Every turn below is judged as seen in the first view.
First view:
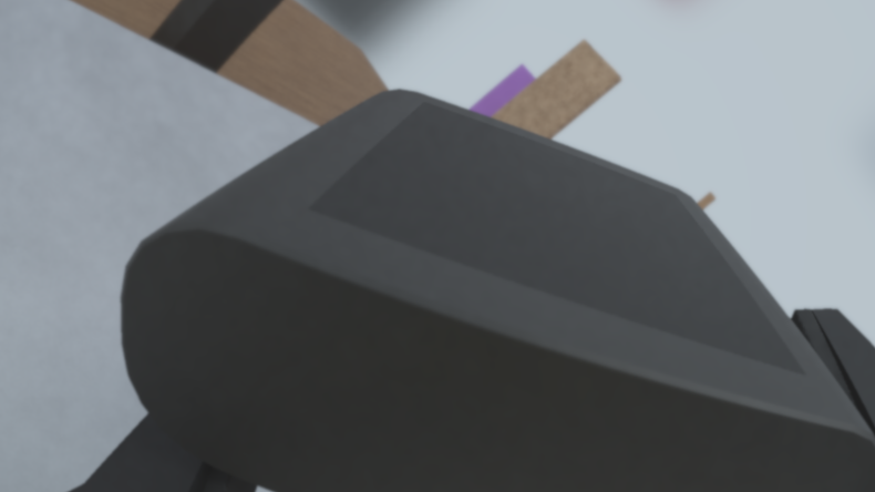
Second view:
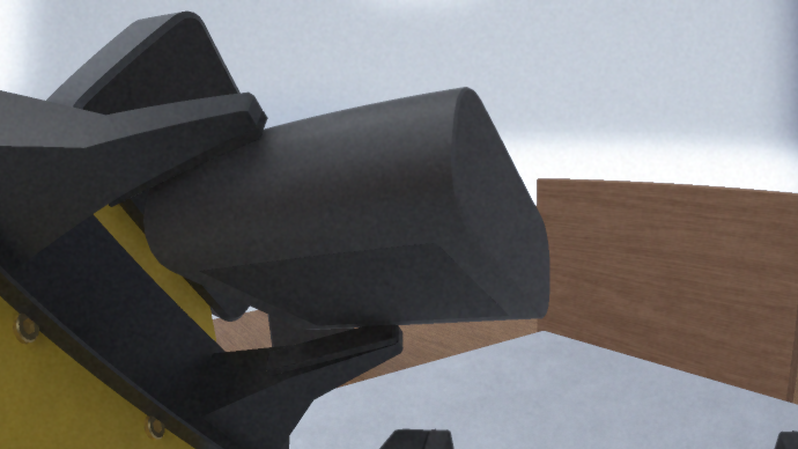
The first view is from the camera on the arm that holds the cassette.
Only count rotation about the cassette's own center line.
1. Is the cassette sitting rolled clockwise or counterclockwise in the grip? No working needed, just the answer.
Clockwise

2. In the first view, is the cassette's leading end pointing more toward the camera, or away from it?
Away
